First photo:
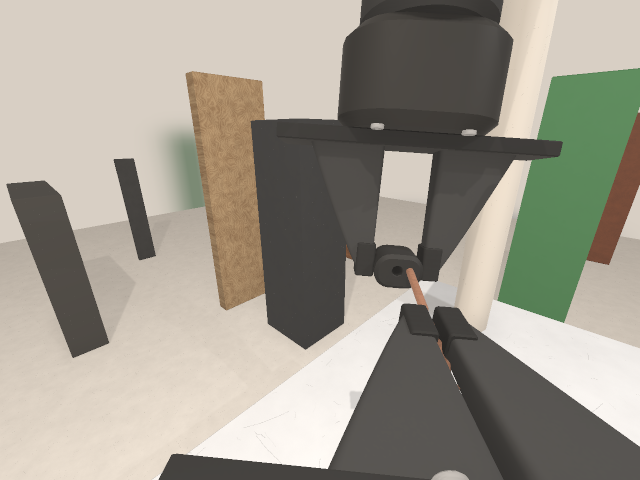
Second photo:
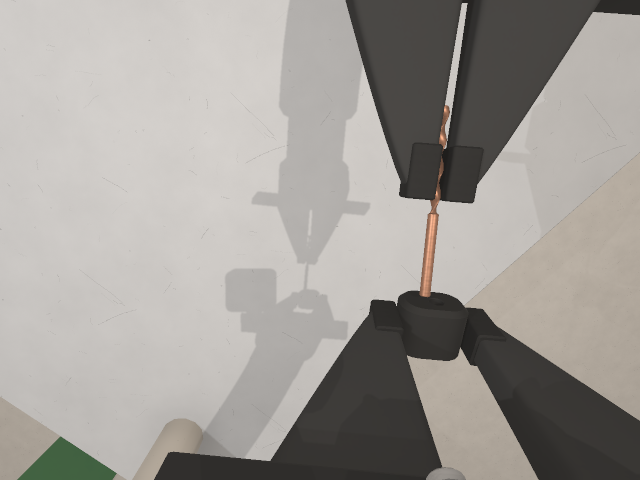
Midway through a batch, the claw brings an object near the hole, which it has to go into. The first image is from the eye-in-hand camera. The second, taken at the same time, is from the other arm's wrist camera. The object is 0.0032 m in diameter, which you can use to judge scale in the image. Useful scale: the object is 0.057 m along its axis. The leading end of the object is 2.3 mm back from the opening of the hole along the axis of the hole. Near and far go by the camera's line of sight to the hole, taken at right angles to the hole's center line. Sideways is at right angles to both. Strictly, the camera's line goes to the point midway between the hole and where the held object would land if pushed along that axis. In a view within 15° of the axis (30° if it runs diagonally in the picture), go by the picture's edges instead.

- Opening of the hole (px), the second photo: (436, 301)
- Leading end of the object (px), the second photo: (424, 296)
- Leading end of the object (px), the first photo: (409, 270)
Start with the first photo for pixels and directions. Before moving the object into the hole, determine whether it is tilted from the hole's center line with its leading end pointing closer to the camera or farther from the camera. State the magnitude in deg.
10 deg closer
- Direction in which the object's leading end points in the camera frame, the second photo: [-0.07, 0.99, 0.10]
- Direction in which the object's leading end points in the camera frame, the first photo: [0.05, -0.47, 0.88]
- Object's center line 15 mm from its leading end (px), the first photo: (417, 292)
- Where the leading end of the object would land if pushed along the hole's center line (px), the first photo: (408, 268)
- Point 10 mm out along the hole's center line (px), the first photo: (402, 280)
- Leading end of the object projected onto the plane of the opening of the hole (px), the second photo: (423, 302)
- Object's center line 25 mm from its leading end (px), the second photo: (433, 215)
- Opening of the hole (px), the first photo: (397, 271)
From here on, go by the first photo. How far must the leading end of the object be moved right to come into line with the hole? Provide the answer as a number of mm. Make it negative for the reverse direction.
-4.6
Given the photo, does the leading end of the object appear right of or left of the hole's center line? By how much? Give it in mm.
4.6 mm right
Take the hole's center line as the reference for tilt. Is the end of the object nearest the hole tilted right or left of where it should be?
right
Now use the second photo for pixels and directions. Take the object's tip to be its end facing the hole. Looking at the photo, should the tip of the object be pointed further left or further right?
It should be pointed further left.
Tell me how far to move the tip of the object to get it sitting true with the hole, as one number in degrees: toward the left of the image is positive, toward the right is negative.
5°
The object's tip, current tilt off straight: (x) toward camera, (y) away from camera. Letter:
x
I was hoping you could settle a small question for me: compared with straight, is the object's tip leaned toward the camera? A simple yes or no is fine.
Yes
